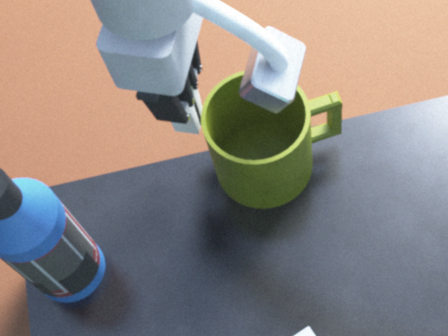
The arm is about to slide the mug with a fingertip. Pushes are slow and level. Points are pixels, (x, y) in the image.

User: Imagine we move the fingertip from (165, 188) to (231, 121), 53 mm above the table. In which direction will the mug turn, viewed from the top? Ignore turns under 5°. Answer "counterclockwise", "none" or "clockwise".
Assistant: clockwise
